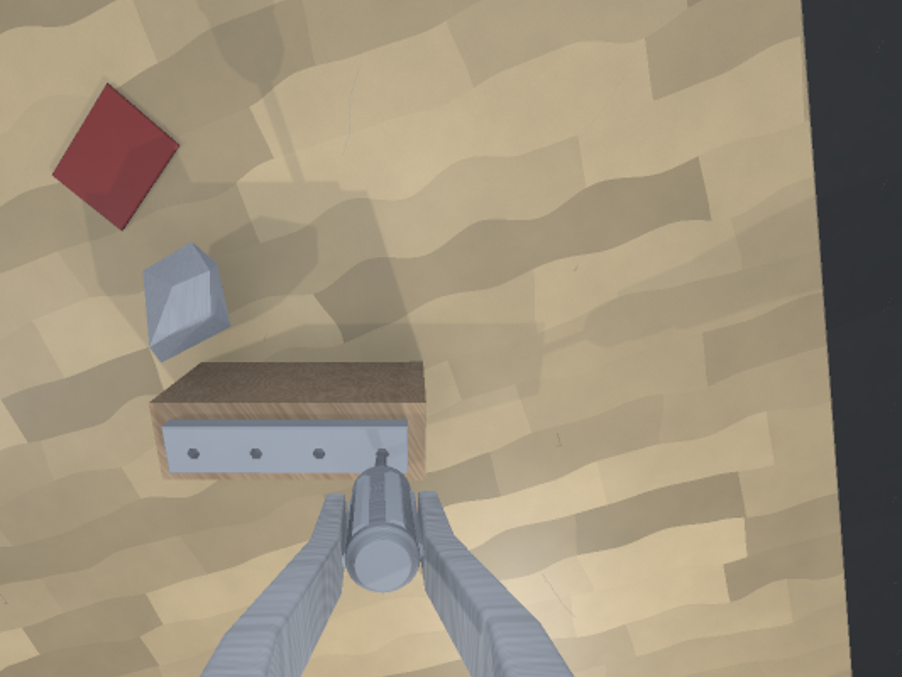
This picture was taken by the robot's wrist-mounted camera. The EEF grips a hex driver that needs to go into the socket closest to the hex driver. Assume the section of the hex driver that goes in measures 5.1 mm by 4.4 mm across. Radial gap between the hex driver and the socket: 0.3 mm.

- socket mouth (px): (382, 454)
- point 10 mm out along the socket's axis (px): (381, 464)
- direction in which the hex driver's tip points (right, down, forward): [-0.04, -0.23, 0.97]
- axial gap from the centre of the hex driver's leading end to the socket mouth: 3.0 mm
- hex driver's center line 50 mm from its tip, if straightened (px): (373, 526)
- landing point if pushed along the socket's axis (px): (381, 455)
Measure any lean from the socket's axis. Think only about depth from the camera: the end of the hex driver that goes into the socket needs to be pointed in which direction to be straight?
Toward the camera
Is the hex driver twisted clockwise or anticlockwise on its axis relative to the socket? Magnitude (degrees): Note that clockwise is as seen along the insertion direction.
Can't tell exactly from this view: somewhere between 11.0° clockwise and 28.0° anticlockwise. A closer look or another angle would help.
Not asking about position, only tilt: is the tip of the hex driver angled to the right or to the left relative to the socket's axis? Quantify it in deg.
left, 2.9°
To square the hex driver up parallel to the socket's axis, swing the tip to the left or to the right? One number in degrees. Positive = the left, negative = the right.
-2.9
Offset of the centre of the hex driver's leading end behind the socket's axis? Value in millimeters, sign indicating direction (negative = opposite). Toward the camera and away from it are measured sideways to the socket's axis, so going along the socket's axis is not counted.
0.8
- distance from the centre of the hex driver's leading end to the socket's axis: 0.9 mm
